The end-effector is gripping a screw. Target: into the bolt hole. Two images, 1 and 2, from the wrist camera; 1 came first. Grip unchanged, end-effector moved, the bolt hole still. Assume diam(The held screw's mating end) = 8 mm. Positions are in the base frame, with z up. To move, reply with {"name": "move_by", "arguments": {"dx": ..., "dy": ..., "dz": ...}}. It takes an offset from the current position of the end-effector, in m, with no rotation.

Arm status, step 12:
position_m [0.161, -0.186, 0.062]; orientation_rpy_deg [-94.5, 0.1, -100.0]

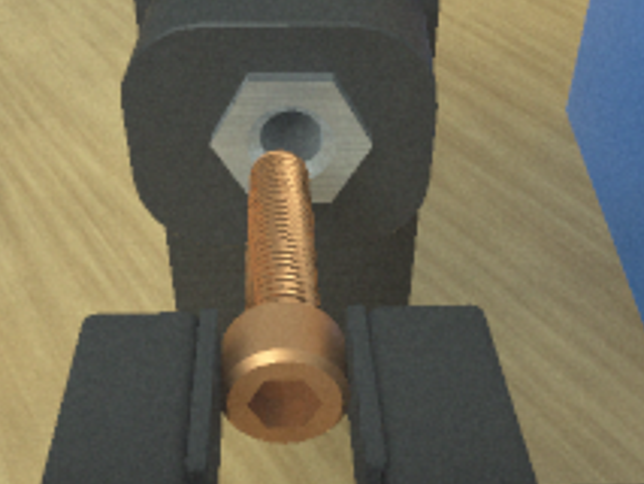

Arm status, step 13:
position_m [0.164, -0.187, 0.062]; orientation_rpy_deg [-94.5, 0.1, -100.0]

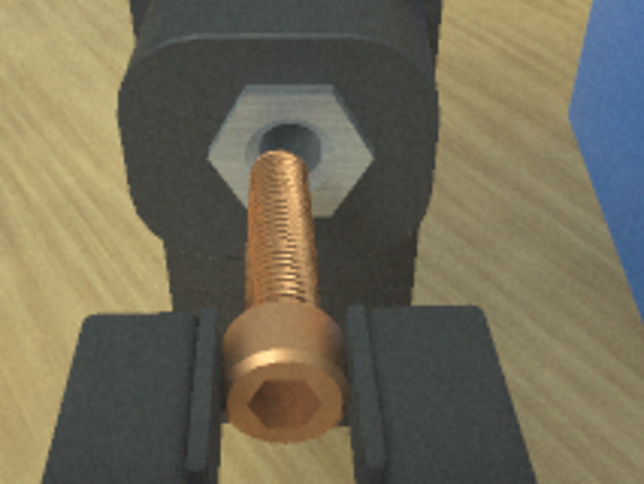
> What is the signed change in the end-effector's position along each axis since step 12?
[0.003, -0.001, 0.000]
